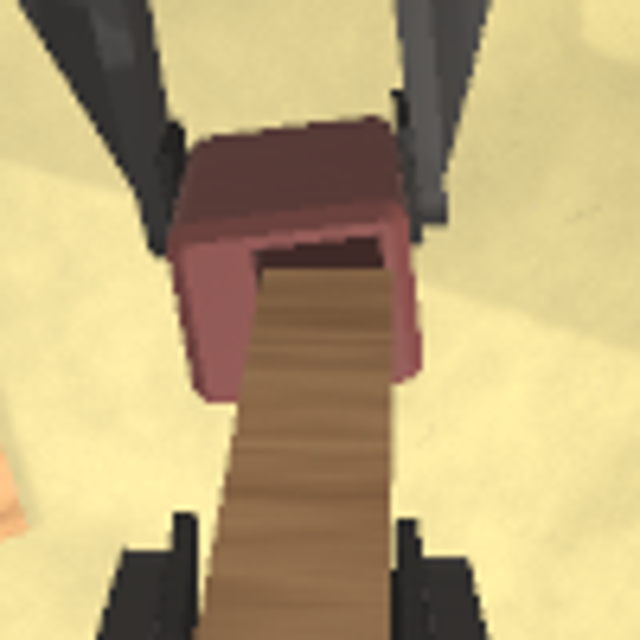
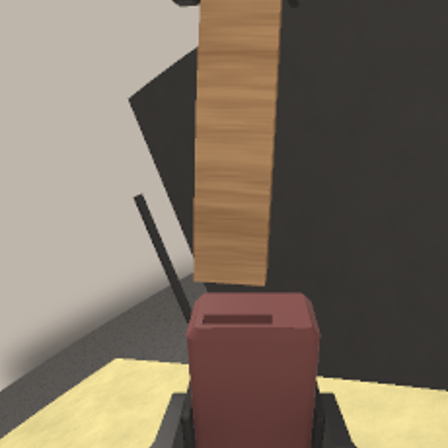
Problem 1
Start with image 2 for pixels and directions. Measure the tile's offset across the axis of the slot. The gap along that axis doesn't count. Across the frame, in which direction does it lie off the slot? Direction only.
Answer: left
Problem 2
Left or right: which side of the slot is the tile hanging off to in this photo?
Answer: left
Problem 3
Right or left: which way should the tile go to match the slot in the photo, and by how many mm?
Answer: Right, 1.6 mm
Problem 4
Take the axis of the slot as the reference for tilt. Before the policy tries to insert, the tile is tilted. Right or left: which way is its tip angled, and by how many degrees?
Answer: Left, 3 degrees
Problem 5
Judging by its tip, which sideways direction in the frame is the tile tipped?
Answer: Left
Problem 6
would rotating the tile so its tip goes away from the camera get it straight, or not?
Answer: yes
